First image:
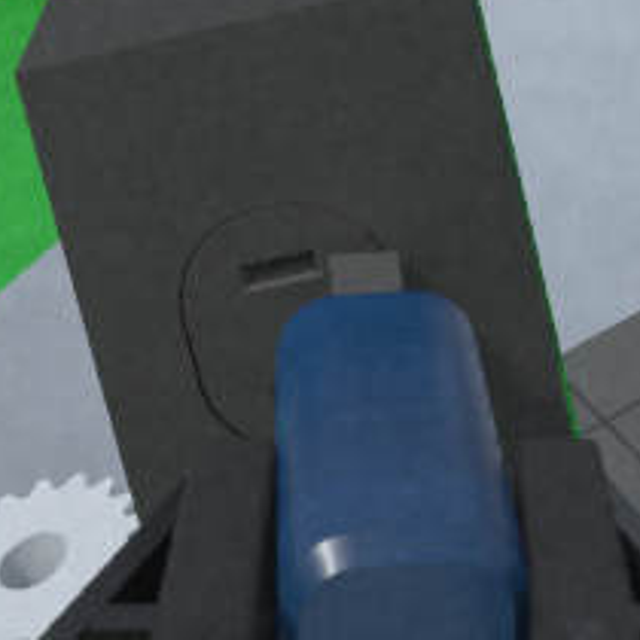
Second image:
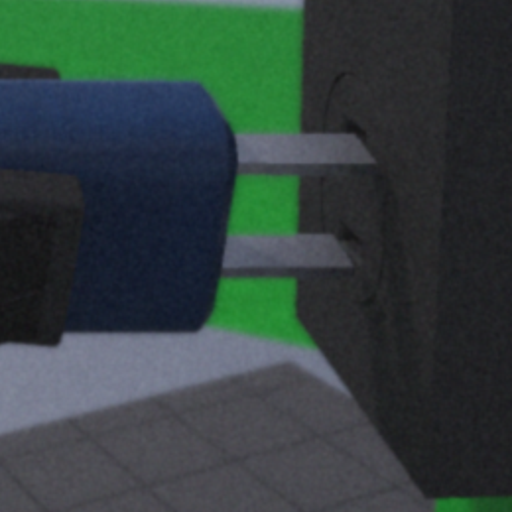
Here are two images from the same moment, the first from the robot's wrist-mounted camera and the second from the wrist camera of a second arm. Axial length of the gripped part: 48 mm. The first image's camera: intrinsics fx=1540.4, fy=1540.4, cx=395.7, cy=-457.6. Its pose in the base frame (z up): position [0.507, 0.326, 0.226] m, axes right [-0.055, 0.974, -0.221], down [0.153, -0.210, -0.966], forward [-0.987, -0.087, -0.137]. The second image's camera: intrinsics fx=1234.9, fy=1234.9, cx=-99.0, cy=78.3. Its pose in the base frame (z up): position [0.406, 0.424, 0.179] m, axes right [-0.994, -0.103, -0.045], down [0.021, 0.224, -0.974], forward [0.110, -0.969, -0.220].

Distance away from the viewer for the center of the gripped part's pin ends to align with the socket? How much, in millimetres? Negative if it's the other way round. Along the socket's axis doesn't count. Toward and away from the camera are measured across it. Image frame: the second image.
6.6

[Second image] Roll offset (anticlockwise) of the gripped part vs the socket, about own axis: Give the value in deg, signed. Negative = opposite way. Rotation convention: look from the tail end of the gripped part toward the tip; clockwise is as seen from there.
-13

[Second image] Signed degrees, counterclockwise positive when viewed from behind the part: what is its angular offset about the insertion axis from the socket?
-13

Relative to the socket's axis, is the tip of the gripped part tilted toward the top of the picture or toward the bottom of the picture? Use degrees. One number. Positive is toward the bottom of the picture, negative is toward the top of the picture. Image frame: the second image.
2

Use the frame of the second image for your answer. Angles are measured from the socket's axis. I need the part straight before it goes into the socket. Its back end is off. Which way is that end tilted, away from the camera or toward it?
Toward the camera.

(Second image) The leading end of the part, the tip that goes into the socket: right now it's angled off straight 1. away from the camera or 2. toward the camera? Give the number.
1
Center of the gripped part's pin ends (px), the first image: (364, 322)
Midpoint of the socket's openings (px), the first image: (295, 329)
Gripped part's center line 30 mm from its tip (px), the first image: (387, 541)
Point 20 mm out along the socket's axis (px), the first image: (287, 480)
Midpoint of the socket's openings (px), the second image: (351, 188)
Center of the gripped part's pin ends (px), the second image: (356, 206)
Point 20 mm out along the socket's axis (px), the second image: (173, 195)
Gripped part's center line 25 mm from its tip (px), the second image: (125, 206)
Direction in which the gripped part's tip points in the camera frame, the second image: [1.00, 0.01, 0.05]
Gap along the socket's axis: 1.9 mm
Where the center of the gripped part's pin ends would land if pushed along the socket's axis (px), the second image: (373, 205)
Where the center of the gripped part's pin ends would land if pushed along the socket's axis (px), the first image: (363, 310)
